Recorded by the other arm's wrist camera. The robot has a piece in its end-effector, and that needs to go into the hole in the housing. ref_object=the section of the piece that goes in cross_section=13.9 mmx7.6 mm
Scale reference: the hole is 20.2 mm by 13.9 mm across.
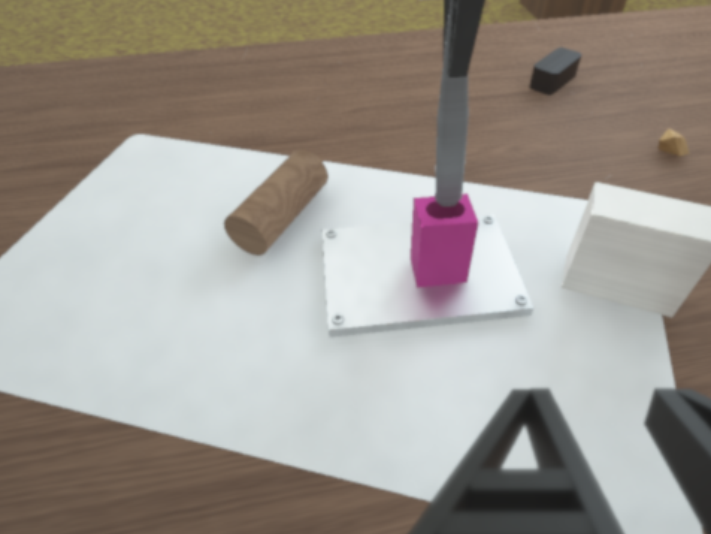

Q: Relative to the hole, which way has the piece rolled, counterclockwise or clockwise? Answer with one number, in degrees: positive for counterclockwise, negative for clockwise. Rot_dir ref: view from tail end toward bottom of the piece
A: 0.5

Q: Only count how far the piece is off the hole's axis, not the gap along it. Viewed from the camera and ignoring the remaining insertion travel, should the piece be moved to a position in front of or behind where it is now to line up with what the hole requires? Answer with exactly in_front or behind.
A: in_front

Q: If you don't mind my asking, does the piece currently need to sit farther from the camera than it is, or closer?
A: closer

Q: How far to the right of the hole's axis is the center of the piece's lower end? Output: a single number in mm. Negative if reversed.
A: 1
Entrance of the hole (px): (445, 209)
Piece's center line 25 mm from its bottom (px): (450, 163)
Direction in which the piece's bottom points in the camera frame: [0.05, 0.70, 0.72]
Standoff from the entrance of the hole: 1 mm
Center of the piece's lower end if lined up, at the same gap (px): (445, 207)
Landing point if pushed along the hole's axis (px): (447, 205)
